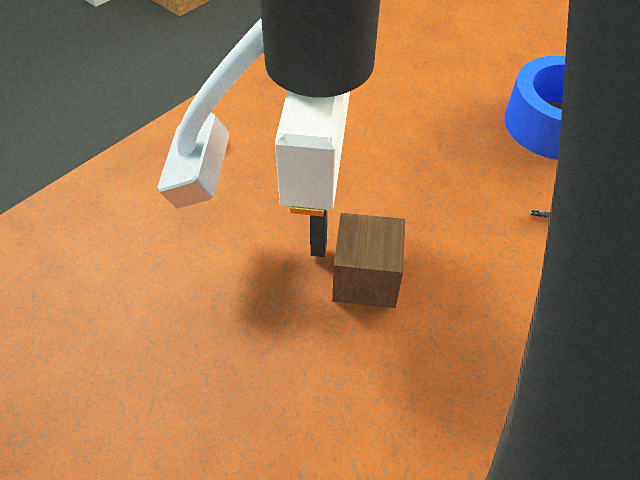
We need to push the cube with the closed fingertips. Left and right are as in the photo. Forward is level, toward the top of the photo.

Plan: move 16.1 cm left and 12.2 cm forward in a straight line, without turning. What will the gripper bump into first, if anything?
Nothing
